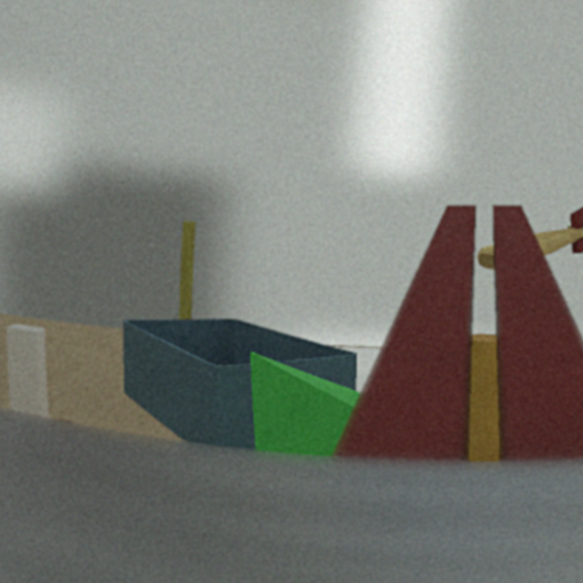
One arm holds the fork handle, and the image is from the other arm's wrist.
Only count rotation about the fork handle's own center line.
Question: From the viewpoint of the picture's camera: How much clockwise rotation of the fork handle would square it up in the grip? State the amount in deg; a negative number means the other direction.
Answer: -7
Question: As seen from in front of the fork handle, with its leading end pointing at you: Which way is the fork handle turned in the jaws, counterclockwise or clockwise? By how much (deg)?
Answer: 7° clockwise
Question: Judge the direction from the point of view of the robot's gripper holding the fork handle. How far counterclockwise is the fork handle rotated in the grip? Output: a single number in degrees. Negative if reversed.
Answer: +7
